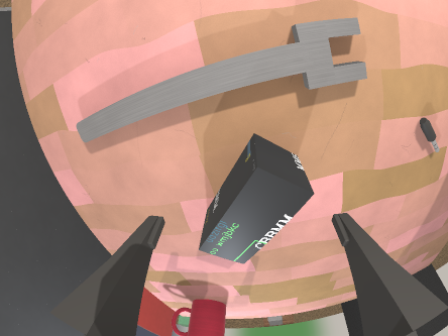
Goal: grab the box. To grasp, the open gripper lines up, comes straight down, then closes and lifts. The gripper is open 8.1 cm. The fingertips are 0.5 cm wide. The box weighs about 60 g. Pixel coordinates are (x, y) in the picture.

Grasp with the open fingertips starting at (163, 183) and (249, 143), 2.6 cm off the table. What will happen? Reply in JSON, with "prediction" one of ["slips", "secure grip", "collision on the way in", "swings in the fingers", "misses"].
{"prediction": "collision on the way in"}
